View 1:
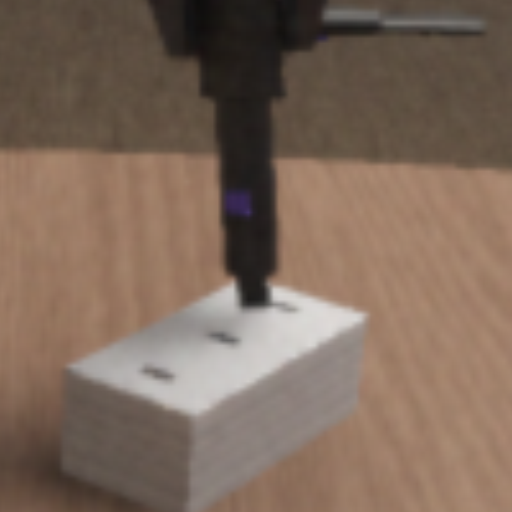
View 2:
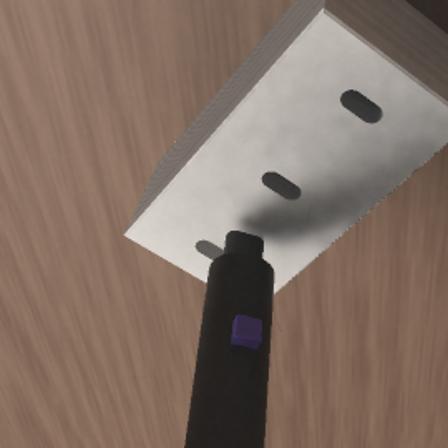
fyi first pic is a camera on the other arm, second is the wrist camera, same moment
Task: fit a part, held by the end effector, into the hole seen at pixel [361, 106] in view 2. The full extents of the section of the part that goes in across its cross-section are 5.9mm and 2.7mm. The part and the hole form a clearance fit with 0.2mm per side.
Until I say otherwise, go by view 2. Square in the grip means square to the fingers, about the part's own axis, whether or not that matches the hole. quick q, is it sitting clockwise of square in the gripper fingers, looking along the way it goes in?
yes
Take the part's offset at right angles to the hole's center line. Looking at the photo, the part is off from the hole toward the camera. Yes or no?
No
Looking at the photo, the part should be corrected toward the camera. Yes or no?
Yes
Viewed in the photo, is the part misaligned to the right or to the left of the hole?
Left
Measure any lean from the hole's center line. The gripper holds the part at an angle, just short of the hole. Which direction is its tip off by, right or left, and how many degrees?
Left, 7 degrees
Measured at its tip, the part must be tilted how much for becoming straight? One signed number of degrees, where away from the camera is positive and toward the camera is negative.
+4°
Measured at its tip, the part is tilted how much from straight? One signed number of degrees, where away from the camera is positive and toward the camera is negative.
-4°
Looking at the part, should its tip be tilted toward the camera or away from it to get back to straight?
away
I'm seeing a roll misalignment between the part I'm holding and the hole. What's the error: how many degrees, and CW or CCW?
14° CCW
